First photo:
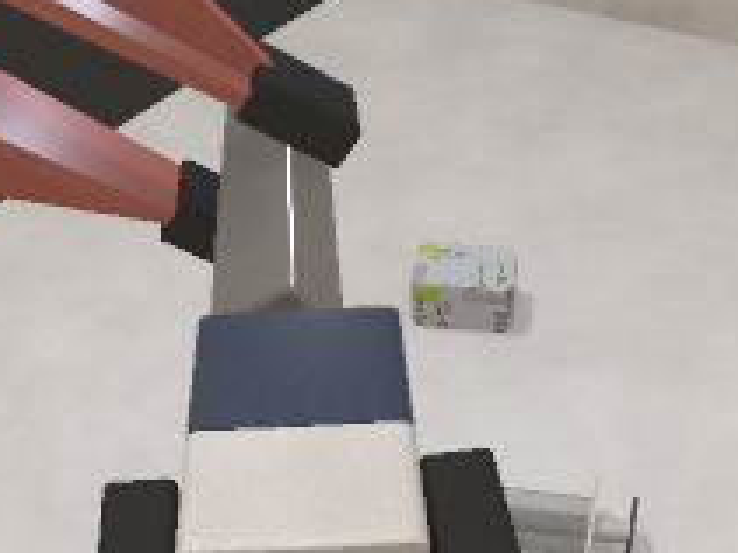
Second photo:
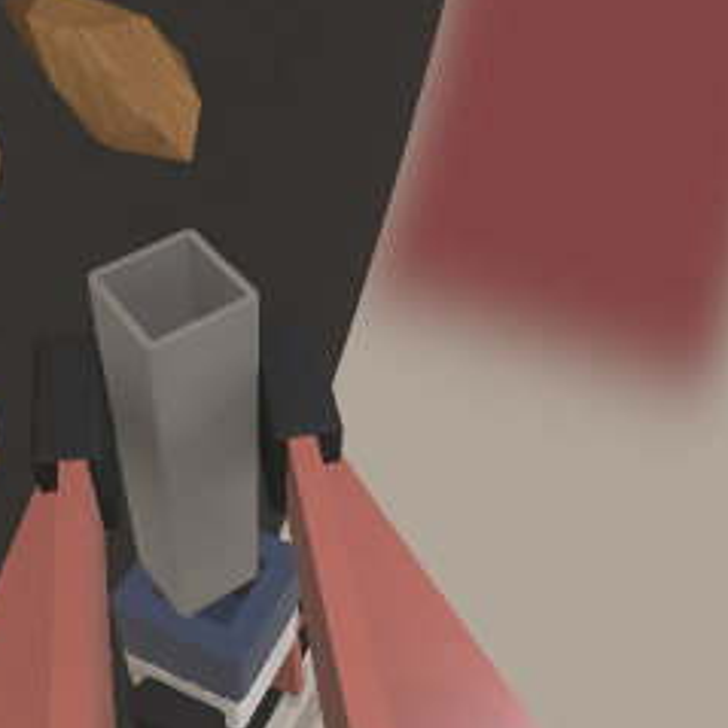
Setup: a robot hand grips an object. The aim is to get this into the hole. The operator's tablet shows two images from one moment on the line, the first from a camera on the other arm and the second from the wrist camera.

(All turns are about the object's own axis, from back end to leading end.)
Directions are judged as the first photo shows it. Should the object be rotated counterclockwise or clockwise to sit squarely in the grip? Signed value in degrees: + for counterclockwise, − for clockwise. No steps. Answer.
27
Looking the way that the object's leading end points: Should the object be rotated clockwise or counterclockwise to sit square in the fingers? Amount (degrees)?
Clockwise, 27°
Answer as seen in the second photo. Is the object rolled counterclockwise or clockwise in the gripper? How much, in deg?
Counterclockwise, 27°
